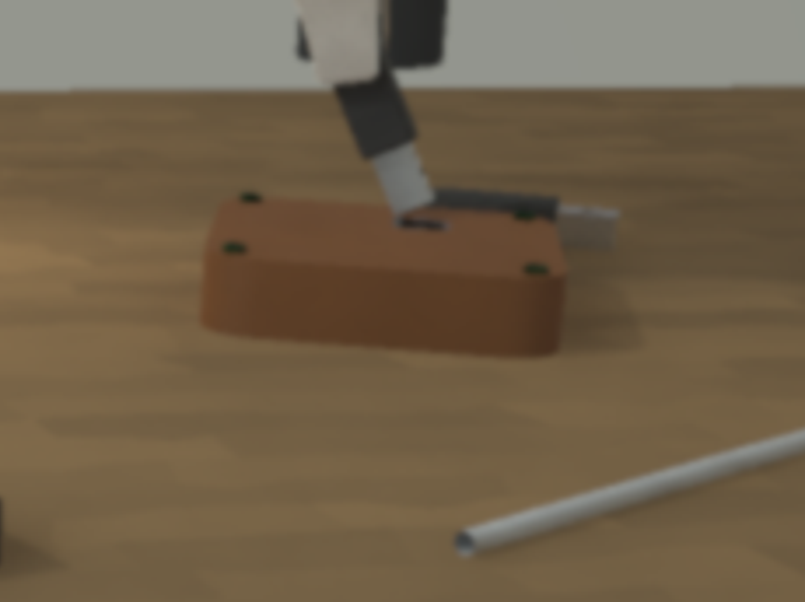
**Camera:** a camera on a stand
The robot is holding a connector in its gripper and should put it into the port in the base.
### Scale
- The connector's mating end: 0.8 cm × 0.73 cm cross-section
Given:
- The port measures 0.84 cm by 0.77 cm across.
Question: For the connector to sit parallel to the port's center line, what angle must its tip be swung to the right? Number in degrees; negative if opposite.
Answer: -25.9
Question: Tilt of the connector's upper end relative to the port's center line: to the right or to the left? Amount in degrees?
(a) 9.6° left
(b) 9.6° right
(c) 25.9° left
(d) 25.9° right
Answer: c
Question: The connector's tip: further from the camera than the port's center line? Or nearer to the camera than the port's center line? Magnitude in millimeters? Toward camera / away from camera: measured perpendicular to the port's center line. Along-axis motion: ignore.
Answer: Hard to tell from this view: somewhere between 1.0 mm further and 16.0 mm further. A closer look or another angle would help.
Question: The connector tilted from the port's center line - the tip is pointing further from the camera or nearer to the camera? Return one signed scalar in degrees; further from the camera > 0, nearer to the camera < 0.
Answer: -5.8
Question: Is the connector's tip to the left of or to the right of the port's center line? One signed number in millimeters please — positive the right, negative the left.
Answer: -1.5
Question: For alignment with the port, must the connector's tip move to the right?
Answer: Yes
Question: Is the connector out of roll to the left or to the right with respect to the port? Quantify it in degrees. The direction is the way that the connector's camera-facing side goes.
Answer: Can't tell exactly from this view: somewhere between 32.0° left and 6.0° right. A closer look or another angle would help.
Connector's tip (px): (415, 207)
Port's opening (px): (422, 224)
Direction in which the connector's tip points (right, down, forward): [0.38, 0.93, 0.01]
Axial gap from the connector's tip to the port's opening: 2.2 mm
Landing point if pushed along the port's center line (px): (414, 218)
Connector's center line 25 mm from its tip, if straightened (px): (426, 75)
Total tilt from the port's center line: 26.5°
